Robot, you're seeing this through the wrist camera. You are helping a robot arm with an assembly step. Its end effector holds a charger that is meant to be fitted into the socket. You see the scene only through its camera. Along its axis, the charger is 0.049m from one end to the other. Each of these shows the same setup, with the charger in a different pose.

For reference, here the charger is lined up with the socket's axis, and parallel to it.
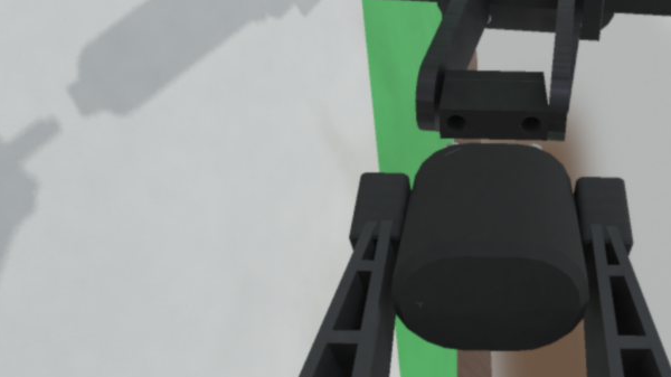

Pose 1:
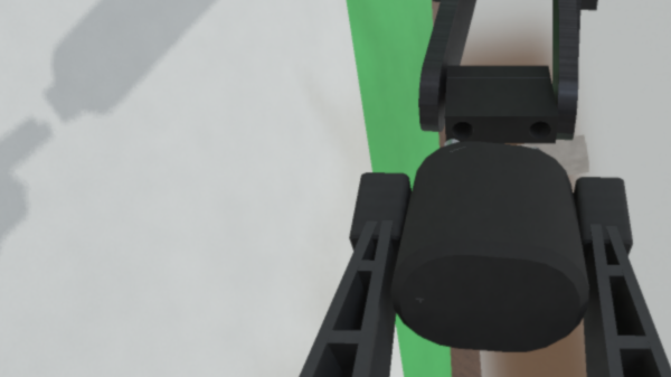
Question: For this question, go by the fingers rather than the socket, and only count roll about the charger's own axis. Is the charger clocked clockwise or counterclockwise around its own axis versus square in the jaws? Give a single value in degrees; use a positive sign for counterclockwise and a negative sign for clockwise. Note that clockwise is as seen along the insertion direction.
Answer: -5

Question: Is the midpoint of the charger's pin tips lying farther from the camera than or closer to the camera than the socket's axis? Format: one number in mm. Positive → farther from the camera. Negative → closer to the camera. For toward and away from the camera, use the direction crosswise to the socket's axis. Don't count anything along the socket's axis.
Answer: +0.2

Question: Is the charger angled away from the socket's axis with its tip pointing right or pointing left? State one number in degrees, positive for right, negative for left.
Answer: +2

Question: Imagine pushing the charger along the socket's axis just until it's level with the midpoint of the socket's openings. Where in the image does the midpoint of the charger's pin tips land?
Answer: (492, 131)

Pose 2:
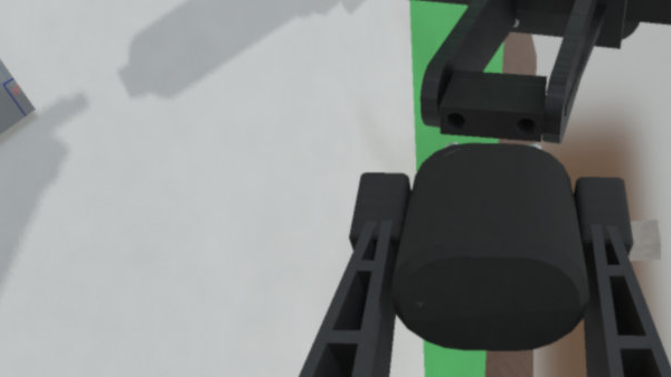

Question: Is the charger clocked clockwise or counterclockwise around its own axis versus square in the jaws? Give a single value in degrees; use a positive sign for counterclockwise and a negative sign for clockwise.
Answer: 0

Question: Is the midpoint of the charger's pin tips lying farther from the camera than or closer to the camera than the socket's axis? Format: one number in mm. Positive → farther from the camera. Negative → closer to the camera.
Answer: -4.5

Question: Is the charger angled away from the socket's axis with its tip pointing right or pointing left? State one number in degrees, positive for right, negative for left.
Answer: -6

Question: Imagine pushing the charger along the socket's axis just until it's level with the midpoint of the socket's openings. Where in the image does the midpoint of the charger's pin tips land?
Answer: (501, 112)

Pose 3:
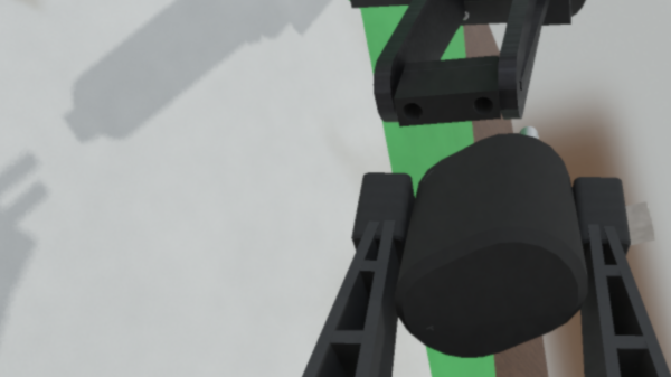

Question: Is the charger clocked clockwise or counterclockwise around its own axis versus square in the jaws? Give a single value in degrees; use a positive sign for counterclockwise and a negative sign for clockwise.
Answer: +32

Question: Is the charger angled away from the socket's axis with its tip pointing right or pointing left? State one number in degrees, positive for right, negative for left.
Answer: 0

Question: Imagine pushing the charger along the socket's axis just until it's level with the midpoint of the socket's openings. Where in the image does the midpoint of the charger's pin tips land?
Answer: (494, 110)

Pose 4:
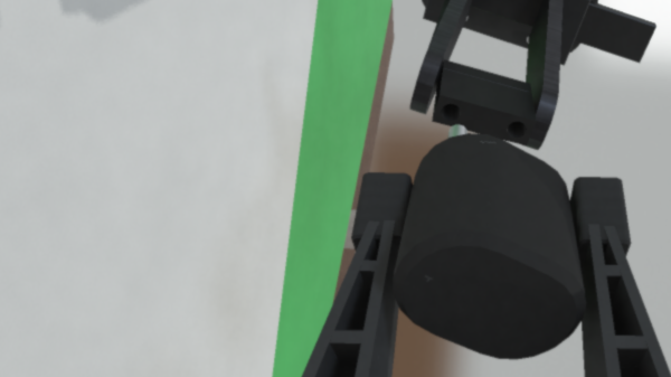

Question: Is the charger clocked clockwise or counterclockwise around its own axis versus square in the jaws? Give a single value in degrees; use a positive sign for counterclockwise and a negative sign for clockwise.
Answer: -30

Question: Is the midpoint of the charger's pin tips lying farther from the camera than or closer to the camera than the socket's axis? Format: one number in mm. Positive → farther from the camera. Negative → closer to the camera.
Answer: -5.8

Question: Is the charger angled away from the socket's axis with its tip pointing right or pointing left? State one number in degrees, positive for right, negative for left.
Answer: +2

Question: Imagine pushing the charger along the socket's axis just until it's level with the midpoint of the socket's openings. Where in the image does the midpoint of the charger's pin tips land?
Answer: (491, 102)

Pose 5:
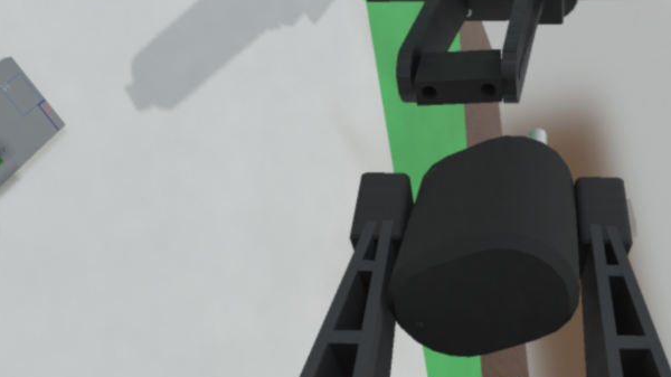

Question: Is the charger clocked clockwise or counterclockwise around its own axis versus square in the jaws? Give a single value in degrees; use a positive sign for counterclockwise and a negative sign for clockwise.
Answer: +28

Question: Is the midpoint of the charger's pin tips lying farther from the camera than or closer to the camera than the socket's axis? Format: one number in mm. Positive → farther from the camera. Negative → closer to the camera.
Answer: -12.2

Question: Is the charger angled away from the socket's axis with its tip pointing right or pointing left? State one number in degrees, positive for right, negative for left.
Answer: +4

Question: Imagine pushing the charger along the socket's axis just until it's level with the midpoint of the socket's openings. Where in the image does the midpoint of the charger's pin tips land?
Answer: (501, 60)

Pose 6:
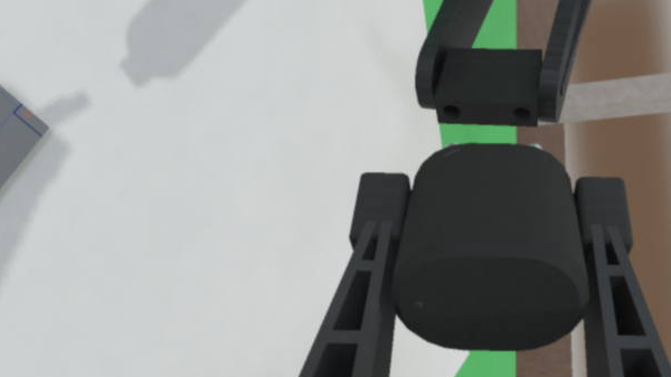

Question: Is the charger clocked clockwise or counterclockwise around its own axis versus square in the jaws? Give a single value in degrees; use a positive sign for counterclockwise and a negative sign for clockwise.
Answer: 0

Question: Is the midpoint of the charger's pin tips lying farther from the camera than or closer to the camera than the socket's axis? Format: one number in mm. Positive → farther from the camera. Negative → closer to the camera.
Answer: -7.7

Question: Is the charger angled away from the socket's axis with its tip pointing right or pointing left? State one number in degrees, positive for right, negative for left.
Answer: -4

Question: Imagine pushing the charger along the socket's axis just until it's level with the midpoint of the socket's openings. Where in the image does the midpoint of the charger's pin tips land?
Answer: (502, 94)

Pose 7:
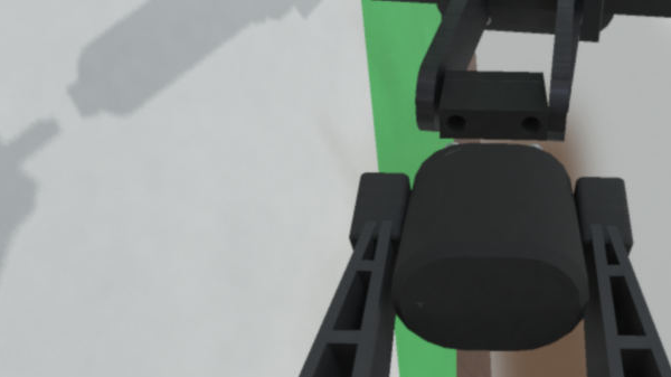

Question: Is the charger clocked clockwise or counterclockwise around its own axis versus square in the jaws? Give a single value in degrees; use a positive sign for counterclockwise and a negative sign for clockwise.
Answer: 0

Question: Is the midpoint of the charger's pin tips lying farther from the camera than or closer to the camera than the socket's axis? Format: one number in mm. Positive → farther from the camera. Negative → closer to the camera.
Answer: 0.0

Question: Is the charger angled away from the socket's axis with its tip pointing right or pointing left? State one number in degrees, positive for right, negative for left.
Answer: 0

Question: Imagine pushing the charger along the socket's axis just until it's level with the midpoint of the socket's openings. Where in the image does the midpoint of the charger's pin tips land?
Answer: (493, 125)
